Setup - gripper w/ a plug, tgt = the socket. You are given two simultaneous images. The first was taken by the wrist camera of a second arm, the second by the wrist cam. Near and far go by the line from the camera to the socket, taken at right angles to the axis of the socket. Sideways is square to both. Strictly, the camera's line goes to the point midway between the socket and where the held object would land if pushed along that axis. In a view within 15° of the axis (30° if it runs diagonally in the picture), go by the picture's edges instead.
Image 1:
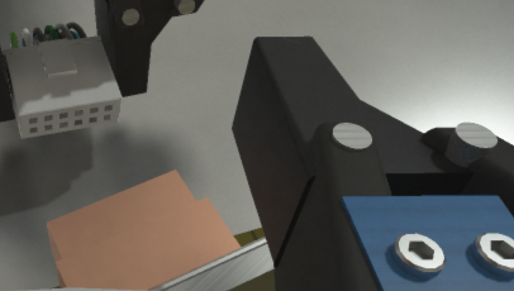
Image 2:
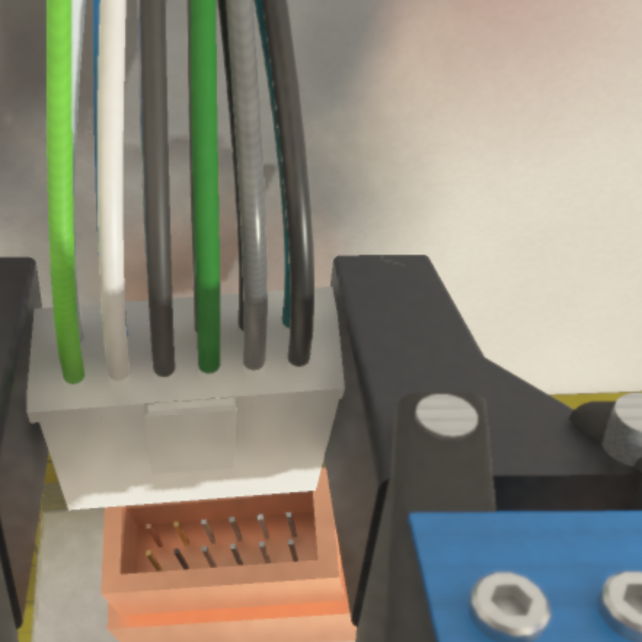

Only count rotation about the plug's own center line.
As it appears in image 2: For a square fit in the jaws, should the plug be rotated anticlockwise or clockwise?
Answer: clockwise
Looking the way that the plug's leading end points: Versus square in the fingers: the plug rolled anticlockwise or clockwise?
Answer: anticlockwise
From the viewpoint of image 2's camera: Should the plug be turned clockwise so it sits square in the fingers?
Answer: yes
